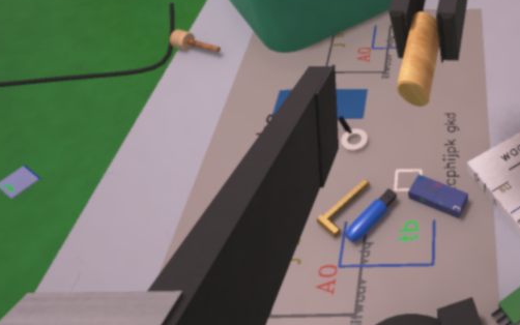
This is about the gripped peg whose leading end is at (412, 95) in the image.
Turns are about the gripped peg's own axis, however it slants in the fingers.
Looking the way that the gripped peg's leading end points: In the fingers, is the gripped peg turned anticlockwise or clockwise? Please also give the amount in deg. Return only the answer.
25 degrees clockwise
